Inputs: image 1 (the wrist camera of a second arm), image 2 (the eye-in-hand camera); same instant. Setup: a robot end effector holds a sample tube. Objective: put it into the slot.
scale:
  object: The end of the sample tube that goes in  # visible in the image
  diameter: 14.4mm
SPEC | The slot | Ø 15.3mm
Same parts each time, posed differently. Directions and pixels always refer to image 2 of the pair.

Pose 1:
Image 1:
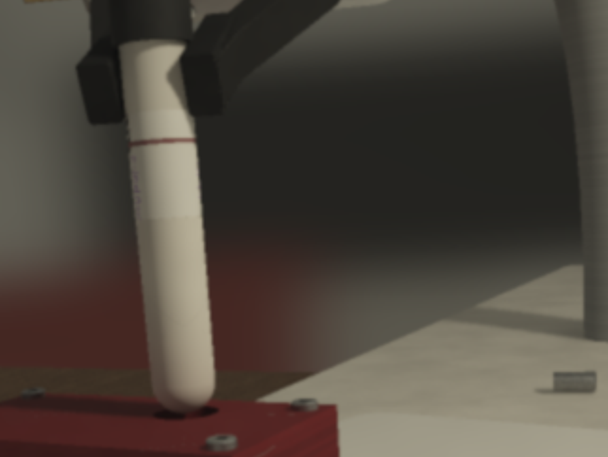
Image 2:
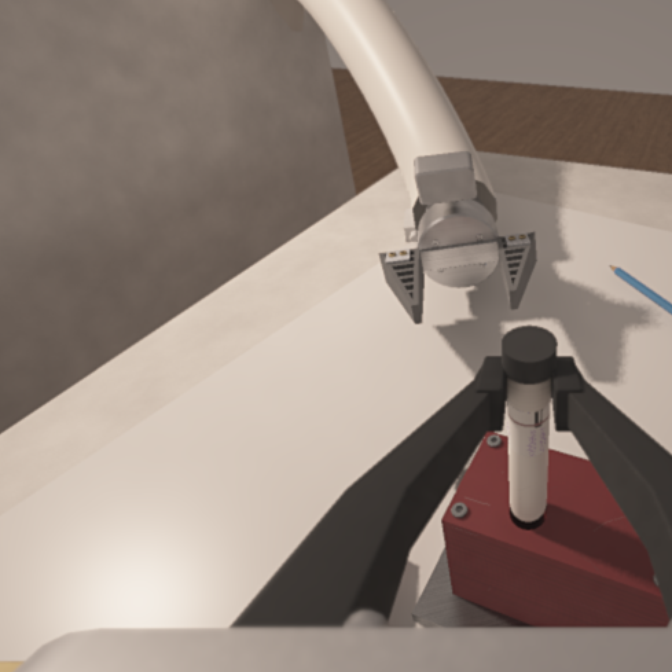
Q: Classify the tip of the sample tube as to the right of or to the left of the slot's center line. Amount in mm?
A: 0 mm

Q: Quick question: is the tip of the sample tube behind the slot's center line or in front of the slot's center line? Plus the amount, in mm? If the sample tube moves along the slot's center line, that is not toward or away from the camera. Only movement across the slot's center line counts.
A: 0 mm

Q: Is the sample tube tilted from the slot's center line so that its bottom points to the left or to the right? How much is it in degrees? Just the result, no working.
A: 0 degrees

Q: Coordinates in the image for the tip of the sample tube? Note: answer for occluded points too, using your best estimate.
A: (528, 511)

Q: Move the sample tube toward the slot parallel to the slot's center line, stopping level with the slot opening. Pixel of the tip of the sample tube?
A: (528, 512)

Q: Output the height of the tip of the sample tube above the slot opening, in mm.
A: 0 mm

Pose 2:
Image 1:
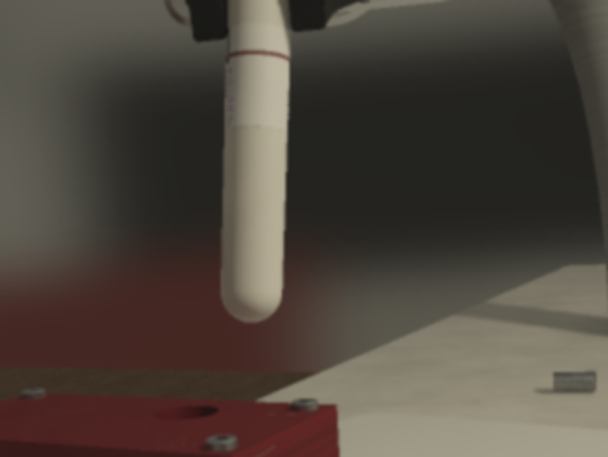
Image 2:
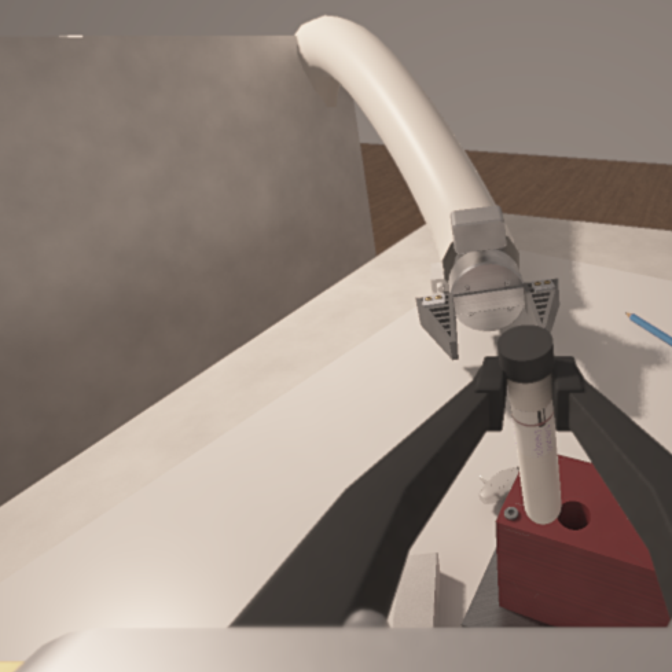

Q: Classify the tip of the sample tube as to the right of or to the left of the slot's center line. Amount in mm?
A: left, 12 mm

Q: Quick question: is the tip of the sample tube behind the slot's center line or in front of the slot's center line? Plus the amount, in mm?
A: in front, 16 mm

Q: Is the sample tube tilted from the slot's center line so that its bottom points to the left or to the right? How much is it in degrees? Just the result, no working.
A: right, 4 degrees

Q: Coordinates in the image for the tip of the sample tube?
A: (544, 514)

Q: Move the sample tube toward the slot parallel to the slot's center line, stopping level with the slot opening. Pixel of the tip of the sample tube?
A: (543, 545)

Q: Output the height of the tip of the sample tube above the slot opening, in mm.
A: 18 mm

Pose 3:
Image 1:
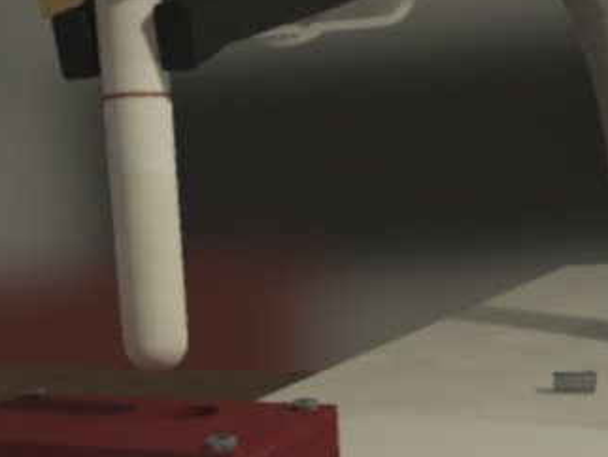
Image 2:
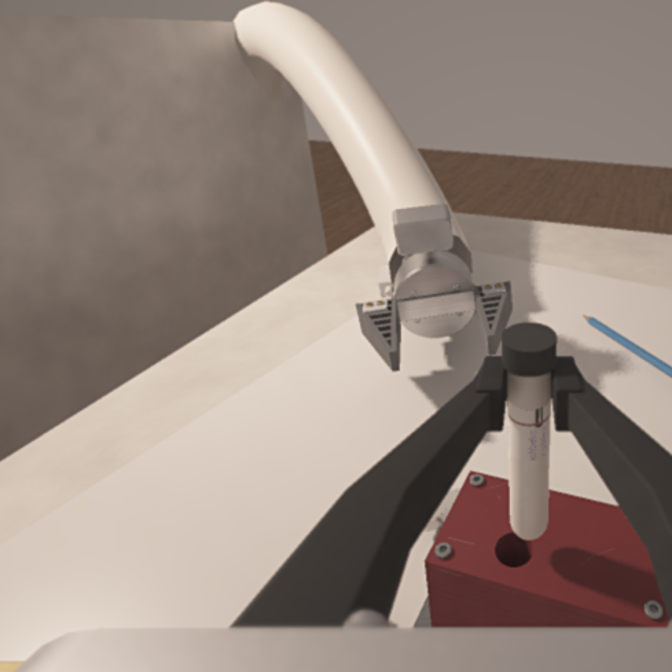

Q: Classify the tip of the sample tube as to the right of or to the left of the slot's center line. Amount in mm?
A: right, 6 mm

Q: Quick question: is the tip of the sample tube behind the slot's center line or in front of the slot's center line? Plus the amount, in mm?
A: 0 mm

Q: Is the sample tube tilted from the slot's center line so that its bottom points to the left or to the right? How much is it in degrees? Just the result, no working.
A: right, 1 degree

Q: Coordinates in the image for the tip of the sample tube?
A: (529, 531)

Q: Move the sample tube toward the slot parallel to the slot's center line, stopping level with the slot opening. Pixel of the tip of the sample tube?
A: (528, 548)

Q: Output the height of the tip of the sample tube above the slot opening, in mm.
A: 10 mm

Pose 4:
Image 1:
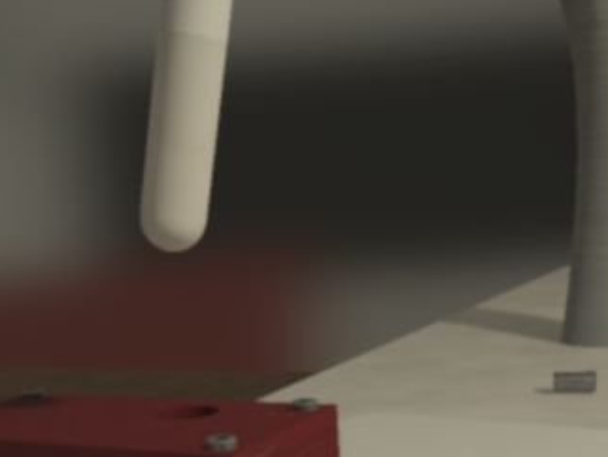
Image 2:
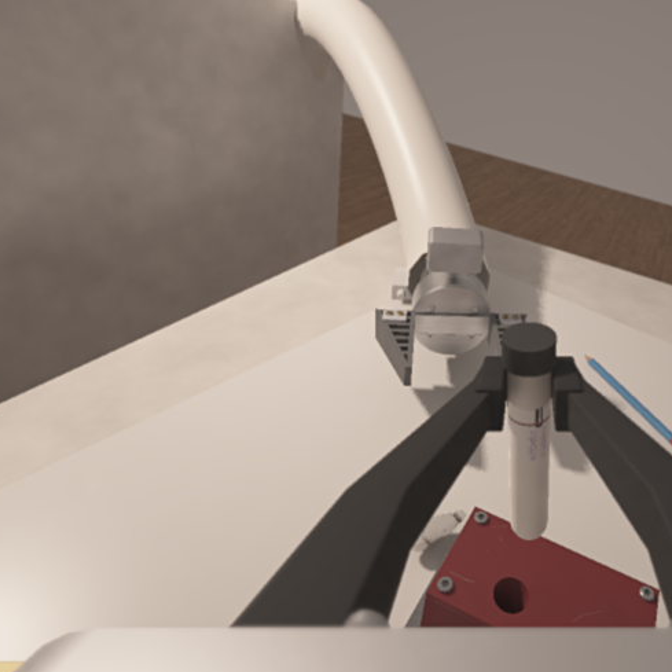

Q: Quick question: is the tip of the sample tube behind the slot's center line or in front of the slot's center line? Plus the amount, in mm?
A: behind, 2 mm

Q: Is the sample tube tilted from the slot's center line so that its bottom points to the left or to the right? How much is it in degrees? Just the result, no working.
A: right, 11 degrees

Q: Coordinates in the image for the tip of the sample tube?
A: (529, 531)

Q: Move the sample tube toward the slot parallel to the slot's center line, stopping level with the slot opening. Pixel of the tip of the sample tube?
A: (511, 591)

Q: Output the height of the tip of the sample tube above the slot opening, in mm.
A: 37 mm
